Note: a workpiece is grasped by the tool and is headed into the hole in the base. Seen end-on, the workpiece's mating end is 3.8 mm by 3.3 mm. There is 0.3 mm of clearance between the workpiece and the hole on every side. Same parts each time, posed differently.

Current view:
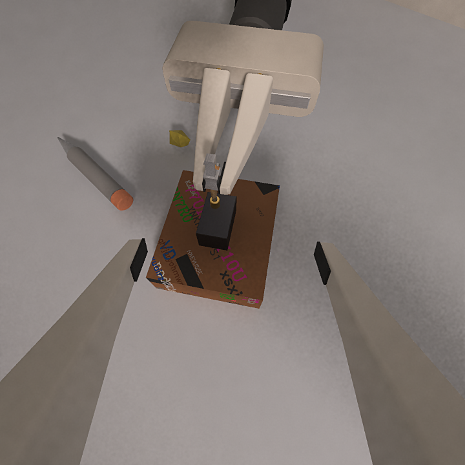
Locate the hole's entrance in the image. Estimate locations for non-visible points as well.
[214, 199]
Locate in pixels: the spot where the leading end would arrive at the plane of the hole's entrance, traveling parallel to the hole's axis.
[214, 199]
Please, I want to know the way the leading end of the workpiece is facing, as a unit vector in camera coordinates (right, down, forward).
[0.00, 0.44, 0.90]

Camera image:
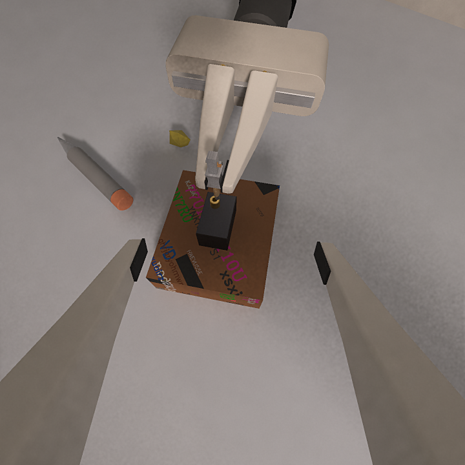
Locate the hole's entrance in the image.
[214, 199]
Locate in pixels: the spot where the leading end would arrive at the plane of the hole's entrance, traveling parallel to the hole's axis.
[217, 200]
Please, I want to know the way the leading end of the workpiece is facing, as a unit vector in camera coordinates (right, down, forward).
[0.02, 0.45, 0.89]

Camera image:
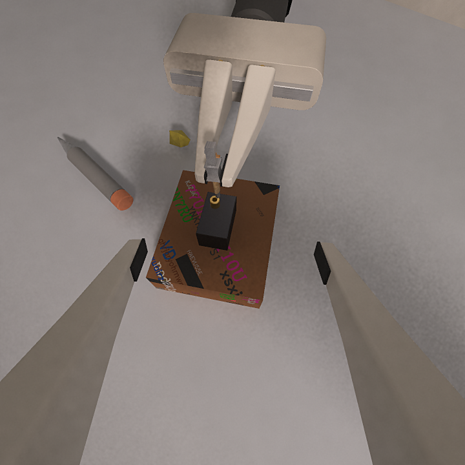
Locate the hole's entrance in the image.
[214, 199]
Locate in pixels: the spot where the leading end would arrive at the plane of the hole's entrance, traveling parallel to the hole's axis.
[218, 199]
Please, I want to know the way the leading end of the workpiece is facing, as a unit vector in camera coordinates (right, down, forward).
[0.06, 0.58, 0.82]

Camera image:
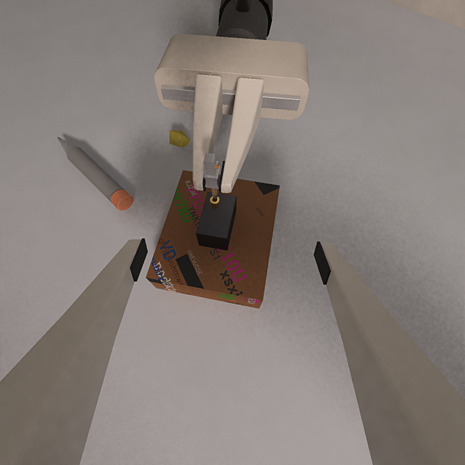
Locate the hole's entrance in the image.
[214, 199]
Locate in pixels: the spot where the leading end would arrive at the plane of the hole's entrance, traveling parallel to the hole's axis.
[215, 198]
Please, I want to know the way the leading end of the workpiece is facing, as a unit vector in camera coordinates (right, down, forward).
[0.02, 0.39, 0.92]
